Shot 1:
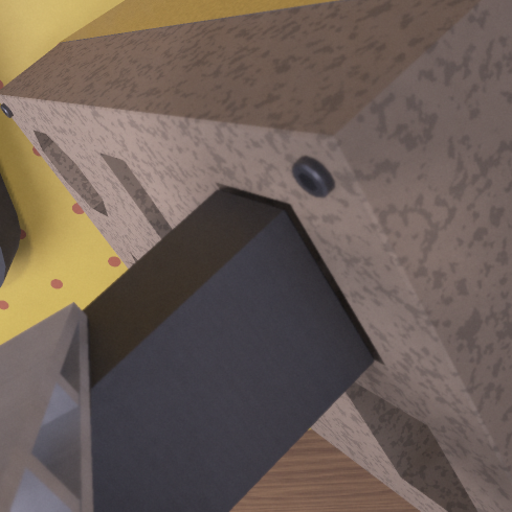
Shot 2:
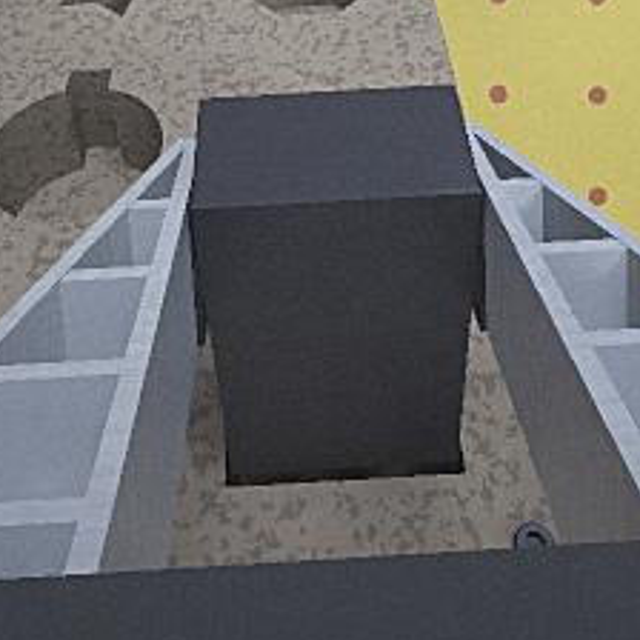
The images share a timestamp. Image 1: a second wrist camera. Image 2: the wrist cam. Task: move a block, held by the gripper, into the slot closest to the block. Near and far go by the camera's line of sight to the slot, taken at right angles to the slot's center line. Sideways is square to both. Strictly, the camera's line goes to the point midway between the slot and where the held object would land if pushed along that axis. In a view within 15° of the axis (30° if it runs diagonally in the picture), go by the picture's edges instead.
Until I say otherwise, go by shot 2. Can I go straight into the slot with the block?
Yes. It's lined up and straight, so guide it straight in.
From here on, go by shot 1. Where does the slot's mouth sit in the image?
(299, 272)
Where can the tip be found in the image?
(296, 272)
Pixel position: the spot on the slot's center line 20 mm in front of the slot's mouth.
(202, 365)
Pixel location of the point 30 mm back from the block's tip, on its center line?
(148, 414)
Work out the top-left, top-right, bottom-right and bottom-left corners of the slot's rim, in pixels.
(214, 182), (290, 203), (386, 366), (305, 323)
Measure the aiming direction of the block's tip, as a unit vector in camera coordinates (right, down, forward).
[0.74, -0.65, 0.19]
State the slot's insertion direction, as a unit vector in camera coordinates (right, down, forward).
[0.74, -0.65, 0.19]
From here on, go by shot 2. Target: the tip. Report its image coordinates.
(340, 409)
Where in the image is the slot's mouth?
(340, 412)
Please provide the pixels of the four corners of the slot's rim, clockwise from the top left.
(228, 359), (443, 346), (466, 473), (224, 487)
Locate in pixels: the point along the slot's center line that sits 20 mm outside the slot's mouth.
(337, 326)
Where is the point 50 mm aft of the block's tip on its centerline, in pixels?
(332, 158)
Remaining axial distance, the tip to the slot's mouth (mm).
0 mm
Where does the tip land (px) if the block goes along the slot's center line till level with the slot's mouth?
(340, 410)
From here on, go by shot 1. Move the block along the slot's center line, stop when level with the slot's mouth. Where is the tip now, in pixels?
(297, 271)
